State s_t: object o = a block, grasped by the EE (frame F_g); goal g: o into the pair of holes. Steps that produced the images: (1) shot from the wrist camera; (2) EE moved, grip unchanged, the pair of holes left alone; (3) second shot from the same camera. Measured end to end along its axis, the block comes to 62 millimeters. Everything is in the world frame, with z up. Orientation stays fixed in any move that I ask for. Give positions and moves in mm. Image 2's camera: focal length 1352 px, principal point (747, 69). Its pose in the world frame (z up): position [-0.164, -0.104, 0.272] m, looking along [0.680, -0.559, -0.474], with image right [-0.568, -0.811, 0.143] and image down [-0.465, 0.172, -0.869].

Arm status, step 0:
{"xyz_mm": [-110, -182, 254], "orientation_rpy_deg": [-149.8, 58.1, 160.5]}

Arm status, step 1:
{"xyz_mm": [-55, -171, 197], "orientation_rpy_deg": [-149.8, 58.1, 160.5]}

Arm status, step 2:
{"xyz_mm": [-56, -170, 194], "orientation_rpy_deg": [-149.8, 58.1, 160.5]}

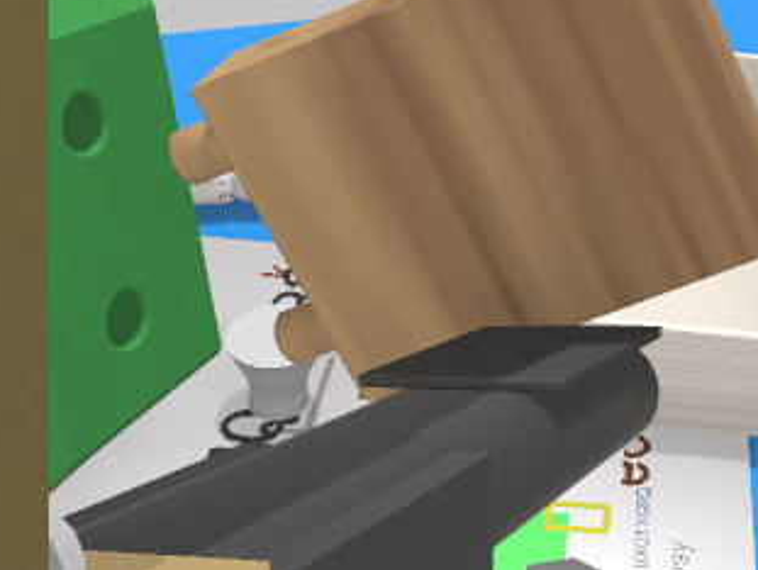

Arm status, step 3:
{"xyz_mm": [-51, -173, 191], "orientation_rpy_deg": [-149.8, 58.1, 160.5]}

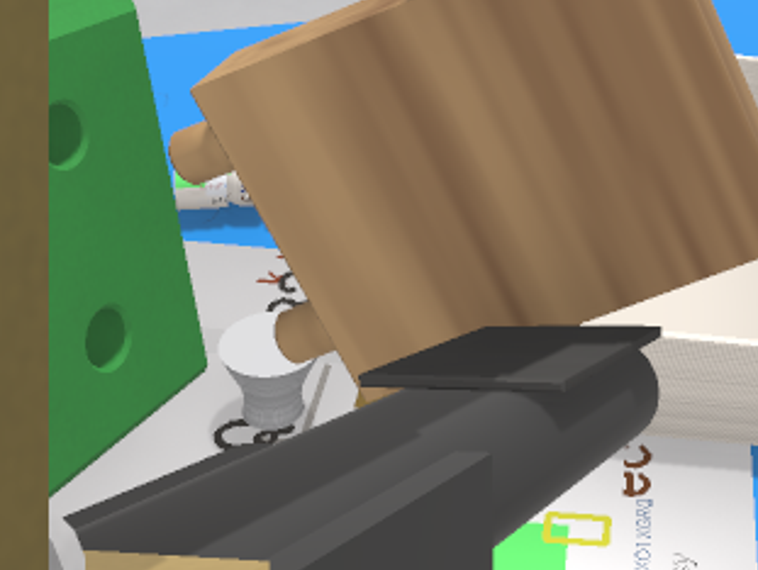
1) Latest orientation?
[-149.8, 58.1, 160.5]
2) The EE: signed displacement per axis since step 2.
[5, -3, -3]
